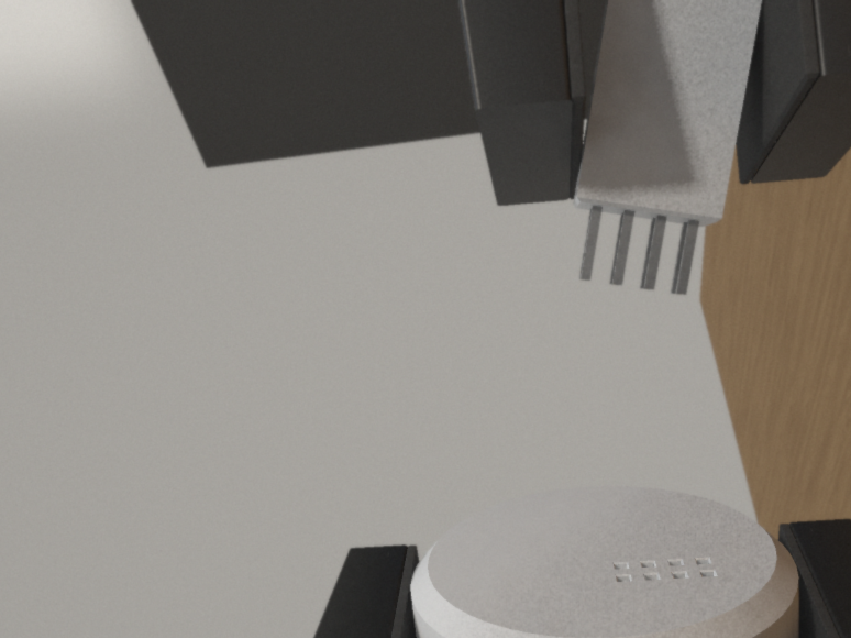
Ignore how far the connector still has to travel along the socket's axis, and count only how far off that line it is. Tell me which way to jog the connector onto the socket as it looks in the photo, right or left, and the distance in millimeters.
Right, 1.7 millimeters

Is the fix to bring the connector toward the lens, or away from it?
Away from the lens, 3.7 mm.

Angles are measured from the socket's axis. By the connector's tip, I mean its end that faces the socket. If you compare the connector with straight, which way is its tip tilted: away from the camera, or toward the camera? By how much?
Toward the camera, 9 degrees

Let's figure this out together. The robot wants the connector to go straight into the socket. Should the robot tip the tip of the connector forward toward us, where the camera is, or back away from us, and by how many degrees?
Back away from us, 9 degrees.

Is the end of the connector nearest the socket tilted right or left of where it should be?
left
